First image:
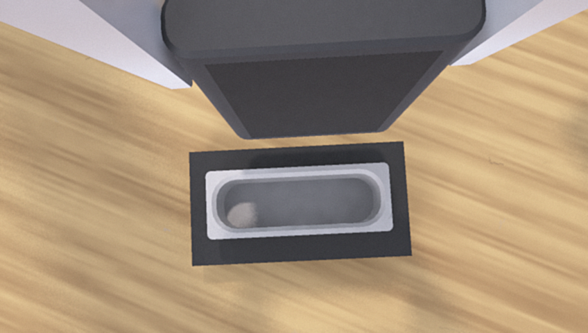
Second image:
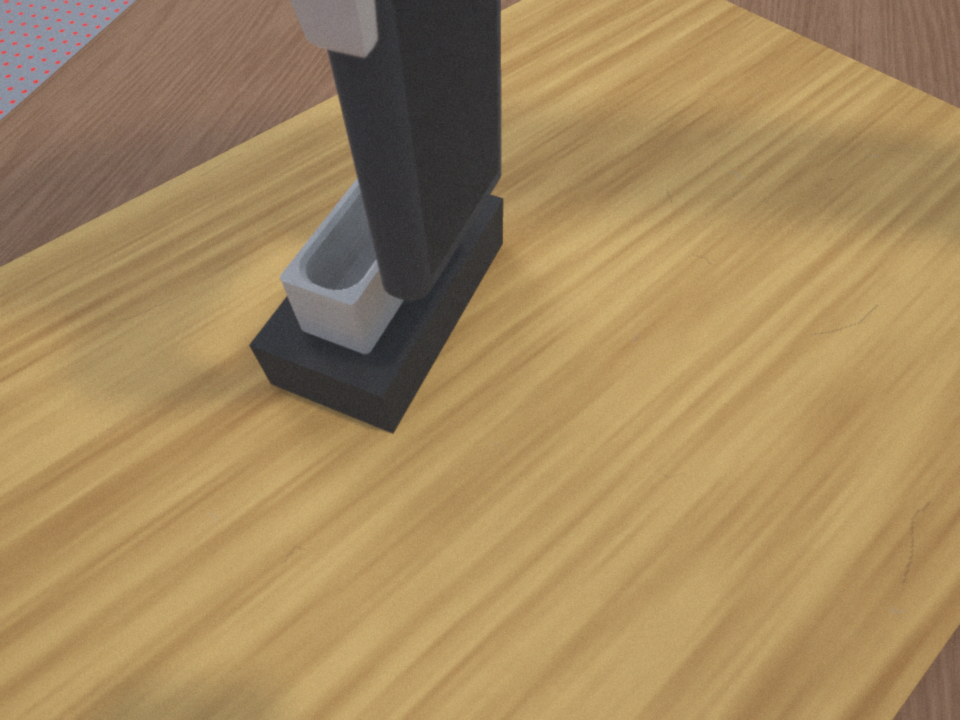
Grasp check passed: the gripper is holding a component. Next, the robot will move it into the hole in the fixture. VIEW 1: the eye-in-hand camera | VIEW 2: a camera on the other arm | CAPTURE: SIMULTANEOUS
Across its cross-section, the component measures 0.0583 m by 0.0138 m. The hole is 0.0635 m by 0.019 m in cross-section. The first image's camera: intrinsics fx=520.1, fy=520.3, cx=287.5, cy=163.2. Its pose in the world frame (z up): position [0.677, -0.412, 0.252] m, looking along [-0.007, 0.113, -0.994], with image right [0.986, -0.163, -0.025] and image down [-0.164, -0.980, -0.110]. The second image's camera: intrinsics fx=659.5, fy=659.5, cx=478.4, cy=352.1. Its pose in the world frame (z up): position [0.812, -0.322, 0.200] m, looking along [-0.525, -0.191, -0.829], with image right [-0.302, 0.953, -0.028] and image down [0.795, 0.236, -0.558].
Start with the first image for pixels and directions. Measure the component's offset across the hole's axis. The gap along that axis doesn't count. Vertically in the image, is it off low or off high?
High
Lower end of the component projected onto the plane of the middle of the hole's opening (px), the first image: (311, 123)
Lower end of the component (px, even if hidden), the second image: (445, 227)
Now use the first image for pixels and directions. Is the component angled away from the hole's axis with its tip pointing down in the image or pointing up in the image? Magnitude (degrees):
Up, 0.3°
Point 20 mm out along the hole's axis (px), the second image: (362, 162)
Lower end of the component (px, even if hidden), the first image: (312, 118)
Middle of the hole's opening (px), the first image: (298, 200)
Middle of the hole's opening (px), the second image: (373, 212)
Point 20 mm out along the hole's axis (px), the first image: (298, 198)
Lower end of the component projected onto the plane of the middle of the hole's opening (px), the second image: (448, 254)
